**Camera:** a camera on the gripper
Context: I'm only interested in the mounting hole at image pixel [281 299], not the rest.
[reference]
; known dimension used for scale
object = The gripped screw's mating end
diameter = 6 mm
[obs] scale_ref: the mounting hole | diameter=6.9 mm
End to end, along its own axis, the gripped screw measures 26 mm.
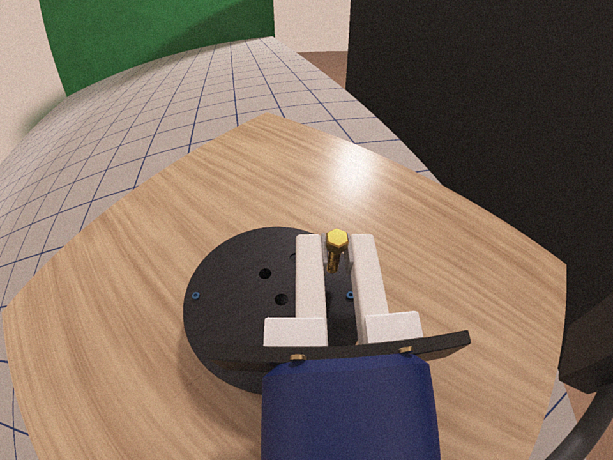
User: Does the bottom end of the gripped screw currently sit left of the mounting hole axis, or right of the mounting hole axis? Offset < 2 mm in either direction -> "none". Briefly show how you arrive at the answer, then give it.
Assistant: Tip at (332, 269), mounting hole at (281, 299)
Gap along the axis ≈ 7.7 mm
Pushed straight in, it lands at (330, 276)
Its miss has a component of 49.9 px right
Scale that way ≈ 1.92 px/mm
Offset = 49.9 / 1.92 = 26.0 mm
Answer: right

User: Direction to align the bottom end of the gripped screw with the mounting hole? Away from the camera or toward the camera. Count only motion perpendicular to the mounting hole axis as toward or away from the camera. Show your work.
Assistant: Tip at (332, 269), mounting hole at (281, 299)
Gap along the axis ≈ 7.7 mm
Pushed straight in, it lands at (330, 276)
Its miss has a component of 22.8 px away from the camera
Scale that way ≈ 1.7 px/mm
Offset = 22.8 / 1.7 = 13.4 mm
Answer: toward

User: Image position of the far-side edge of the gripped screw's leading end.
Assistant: (331, 264)

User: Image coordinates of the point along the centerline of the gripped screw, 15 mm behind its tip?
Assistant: (335, 252)

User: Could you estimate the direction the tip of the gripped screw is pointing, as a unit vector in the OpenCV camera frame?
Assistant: [-0.01, 0.64, 0.77]

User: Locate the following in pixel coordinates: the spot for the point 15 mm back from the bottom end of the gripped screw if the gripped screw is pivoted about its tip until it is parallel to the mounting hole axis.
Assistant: (334, 252)

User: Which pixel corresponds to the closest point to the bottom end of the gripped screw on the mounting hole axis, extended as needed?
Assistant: (279, 292)
